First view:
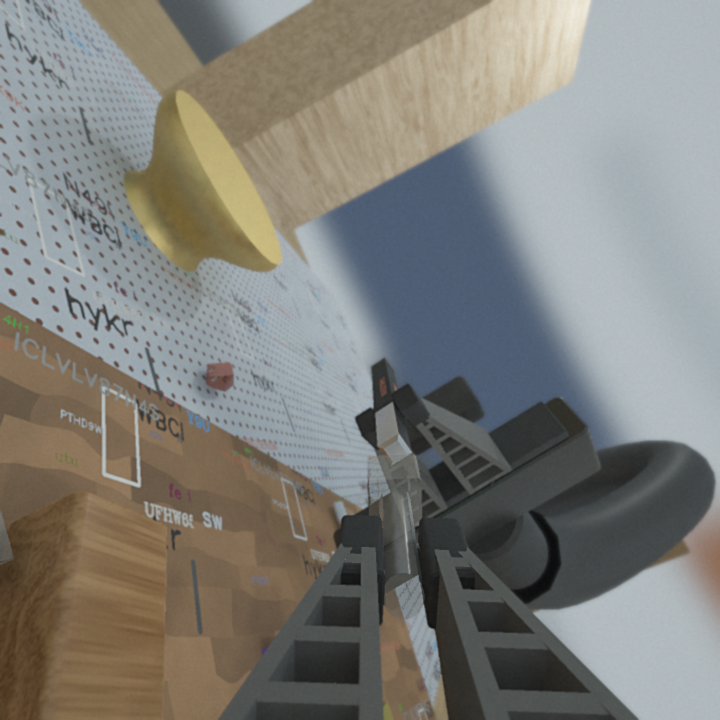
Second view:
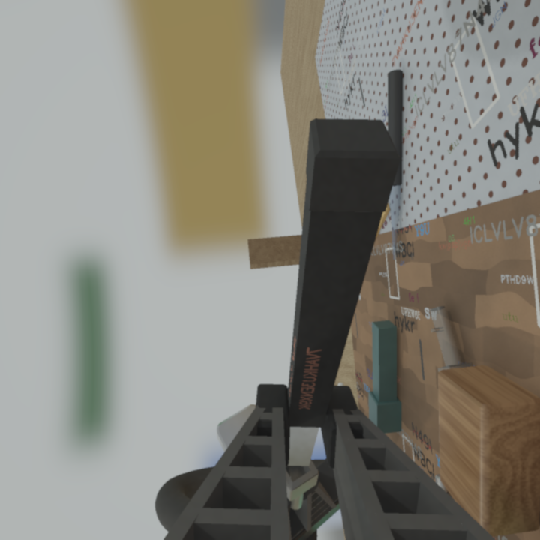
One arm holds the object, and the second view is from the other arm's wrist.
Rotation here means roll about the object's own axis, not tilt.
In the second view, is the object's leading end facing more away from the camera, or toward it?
Toward

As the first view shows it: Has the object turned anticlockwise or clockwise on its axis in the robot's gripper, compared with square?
Anticlockwise

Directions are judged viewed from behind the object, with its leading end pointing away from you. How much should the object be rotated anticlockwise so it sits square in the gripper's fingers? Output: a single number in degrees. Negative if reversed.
-5
